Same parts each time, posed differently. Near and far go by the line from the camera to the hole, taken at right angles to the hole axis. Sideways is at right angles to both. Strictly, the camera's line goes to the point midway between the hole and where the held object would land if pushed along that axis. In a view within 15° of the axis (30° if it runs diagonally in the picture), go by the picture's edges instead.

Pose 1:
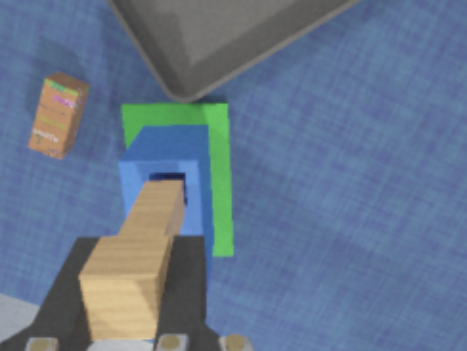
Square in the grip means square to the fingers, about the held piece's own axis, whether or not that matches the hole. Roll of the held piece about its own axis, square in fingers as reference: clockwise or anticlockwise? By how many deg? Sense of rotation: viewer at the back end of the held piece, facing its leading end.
0.0 degrees

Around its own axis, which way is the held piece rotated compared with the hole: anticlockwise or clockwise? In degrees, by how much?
0.0 degrees

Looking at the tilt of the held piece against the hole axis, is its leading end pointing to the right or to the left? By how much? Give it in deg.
Right, 0.1 degrees

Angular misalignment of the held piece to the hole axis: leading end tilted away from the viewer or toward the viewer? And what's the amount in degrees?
Toward, 0.1 degrees
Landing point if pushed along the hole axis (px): (168, 190)
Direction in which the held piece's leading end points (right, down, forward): [-0.02, -0.45, 0.89]

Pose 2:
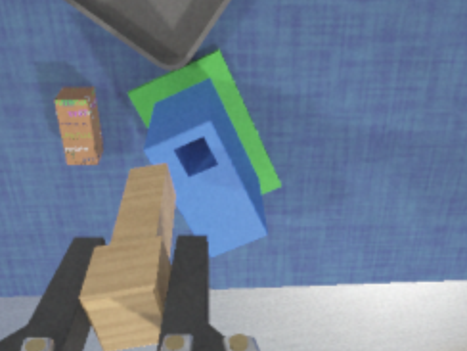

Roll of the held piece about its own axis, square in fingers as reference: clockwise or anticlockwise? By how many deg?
Anticlockwise, 8.3 degrees

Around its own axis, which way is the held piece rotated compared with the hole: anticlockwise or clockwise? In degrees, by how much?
Clockwise, 14.4 degrees

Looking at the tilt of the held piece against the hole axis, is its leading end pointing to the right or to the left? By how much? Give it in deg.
0.0 degrees

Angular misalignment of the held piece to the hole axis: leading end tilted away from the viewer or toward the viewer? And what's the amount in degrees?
0.0 degrees
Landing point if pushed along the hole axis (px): (158, 152)
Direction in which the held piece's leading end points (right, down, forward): [-0.08, -0.57, 0.82]
